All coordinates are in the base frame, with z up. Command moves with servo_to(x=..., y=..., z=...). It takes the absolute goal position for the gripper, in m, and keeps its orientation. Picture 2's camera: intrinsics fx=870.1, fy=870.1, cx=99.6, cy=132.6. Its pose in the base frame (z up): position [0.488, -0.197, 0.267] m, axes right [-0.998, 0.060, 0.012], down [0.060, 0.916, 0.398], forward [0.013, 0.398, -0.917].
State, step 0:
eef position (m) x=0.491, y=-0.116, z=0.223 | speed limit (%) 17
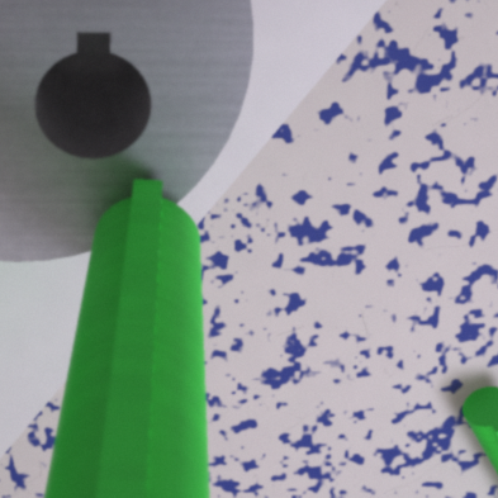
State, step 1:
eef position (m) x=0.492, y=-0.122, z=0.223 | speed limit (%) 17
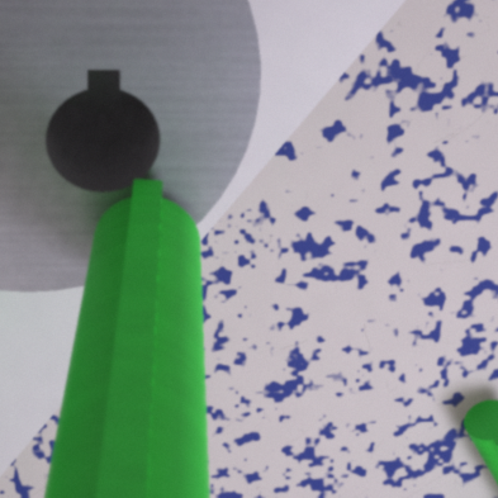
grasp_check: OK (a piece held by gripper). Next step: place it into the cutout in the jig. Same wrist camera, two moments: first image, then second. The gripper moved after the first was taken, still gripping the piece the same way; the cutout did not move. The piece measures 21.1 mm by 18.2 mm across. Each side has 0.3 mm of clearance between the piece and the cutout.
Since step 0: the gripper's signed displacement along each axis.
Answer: x=0.001, y=-0.006, z=0.000
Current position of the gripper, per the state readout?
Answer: x=0.492, y=-0.122, z=0.223
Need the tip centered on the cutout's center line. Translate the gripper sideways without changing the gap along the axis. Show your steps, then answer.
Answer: Now at x=0.492, y=-0.122, z=0.223
Move by x=0.006, y=-0.019, z=0.000
x: 0.492 + 0.006 = 0.498
y: -0.122 - 0.019 = -0.141
z: 0.223 + 0.000 = 0.223
Final answer: servo_to(x=0.498, y=-0.141, z=0.223)
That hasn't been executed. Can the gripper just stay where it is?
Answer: servo_to(x=0.492, y=-0.122, z=0.223)
